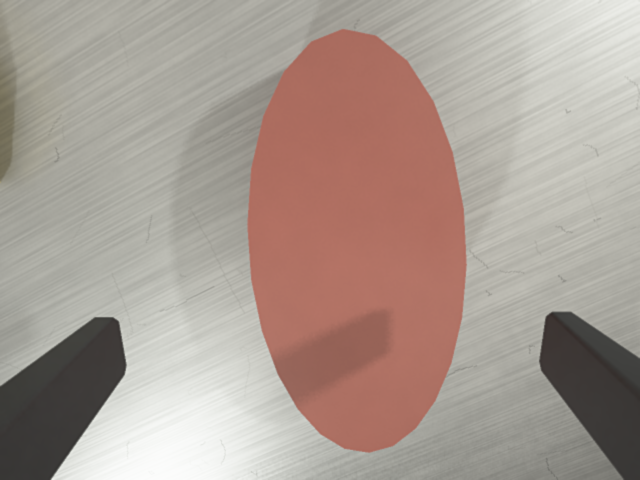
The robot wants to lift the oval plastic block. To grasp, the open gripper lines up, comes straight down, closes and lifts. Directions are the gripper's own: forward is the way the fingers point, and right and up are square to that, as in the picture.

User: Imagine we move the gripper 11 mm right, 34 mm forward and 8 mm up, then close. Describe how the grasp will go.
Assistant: The fingers miss it, and close on air.

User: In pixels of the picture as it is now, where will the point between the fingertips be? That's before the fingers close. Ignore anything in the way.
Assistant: (367, 260)
